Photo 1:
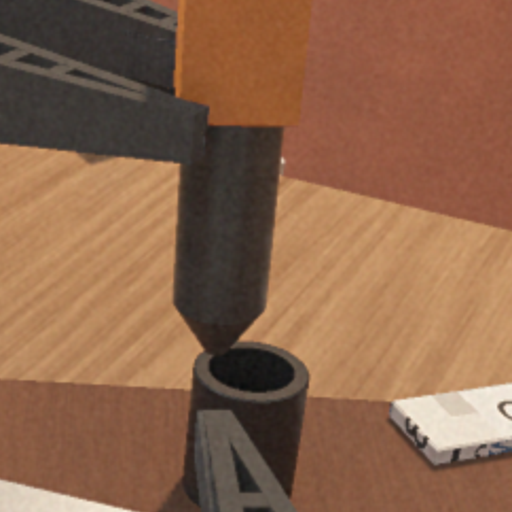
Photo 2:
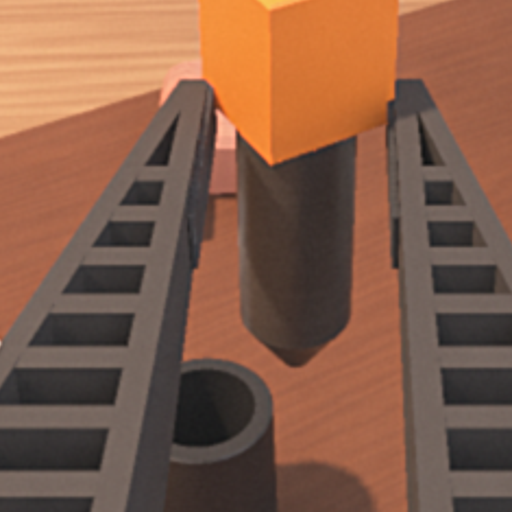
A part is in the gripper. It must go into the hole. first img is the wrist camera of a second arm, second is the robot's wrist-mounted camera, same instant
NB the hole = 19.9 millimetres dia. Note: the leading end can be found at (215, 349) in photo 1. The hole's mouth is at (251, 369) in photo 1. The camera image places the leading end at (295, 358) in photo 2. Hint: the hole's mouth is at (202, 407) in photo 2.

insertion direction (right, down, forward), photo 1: [-0.04, 0.84, 0.54]
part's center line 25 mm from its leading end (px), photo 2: (296, 251)
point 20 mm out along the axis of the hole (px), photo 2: (195, 325)
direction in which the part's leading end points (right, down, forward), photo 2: [-0.02, 0.84, 0.54]
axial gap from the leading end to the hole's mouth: 13.1 mm
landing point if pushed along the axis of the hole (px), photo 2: (297, 410)
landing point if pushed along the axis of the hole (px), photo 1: (210, 401)
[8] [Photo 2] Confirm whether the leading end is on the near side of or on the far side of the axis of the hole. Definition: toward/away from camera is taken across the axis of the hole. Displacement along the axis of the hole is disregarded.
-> near side
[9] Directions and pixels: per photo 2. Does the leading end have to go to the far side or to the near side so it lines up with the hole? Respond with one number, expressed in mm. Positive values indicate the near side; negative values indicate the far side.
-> -2.7
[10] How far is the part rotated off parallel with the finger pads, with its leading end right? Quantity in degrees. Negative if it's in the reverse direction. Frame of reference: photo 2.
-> -1
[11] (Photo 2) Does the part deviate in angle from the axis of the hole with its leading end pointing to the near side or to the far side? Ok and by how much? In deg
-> 1° to the far side
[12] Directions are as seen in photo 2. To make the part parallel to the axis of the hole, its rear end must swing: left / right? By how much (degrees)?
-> 1° left
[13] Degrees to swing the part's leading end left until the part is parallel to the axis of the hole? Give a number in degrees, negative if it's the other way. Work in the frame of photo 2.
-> -1
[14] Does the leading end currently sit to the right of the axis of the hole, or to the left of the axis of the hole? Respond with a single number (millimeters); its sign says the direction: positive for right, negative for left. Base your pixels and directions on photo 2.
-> 17.5
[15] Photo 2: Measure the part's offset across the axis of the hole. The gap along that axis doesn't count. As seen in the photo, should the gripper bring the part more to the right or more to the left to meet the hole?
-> It should bring it more to the left.
